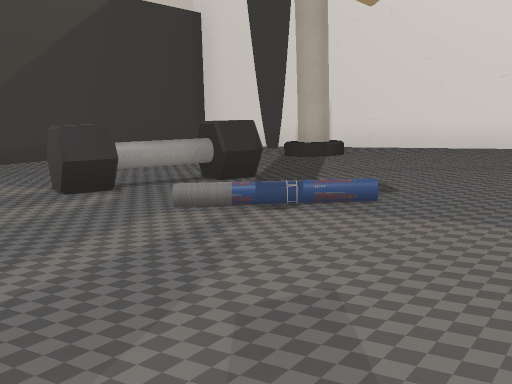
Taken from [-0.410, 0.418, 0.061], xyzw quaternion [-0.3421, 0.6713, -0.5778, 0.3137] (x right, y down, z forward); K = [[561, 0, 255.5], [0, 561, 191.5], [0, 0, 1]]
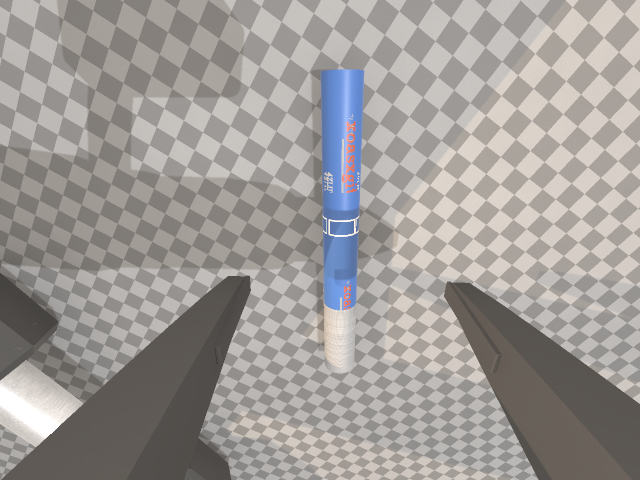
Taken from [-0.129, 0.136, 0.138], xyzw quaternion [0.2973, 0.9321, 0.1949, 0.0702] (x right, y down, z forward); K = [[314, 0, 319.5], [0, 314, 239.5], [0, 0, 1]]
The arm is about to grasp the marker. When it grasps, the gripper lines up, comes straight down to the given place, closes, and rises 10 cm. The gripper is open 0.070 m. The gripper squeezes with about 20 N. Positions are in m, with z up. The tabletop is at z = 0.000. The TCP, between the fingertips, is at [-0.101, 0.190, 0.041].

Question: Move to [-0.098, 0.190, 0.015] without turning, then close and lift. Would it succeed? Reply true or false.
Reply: false

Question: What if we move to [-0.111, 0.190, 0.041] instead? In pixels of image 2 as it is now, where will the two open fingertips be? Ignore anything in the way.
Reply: [273, 267] and [473, 273]
